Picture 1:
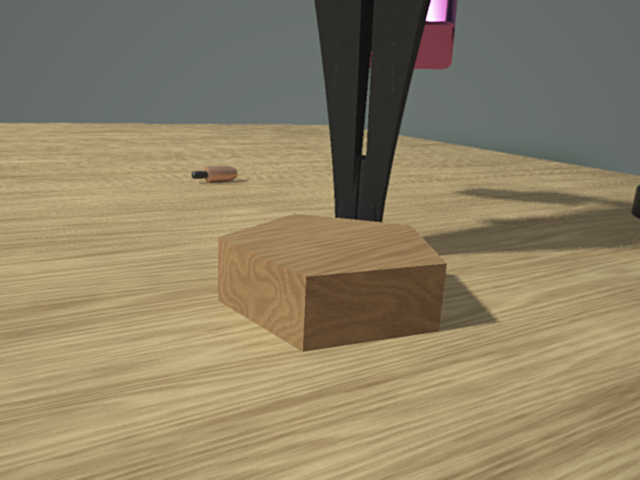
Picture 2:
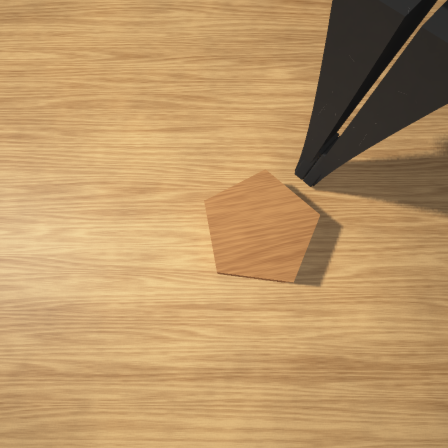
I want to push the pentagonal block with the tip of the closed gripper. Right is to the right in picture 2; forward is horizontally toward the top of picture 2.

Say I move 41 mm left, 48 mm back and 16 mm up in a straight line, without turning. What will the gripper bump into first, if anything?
The pentagonal block
